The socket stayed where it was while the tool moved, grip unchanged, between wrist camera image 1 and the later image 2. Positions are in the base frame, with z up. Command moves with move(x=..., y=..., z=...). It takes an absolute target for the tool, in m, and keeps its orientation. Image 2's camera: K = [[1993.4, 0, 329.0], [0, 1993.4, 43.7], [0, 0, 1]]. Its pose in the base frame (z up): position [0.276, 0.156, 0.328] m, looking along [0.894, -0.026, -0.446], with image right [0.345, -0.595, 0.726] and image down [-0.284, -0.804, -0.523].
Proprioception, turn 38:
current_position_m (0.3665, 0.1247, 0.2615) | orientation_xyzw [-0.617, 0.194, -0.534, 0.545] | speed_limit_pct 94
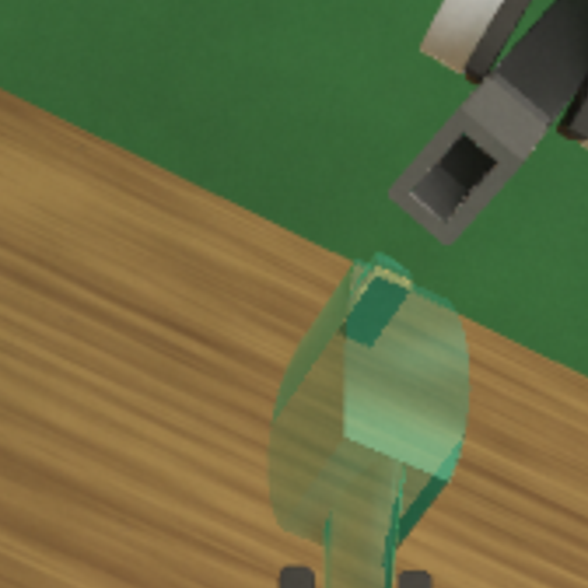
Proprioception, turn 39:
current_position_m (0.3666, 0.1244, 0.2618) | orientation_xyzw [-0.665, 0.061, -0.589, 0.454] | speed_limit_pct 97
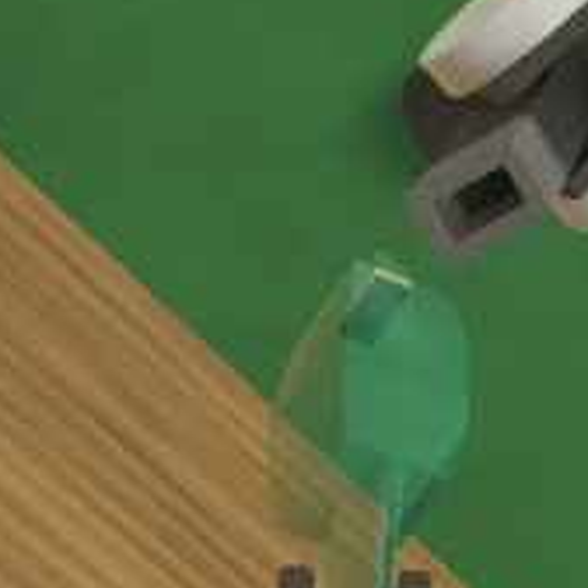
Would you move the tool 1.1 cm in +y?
move(x=0.3666, y=0.1354, z=0.2618)
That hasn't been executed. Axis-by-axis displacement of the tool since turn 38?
(0.0001, -0.0003, 0.0003)
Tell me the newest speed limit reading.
97%
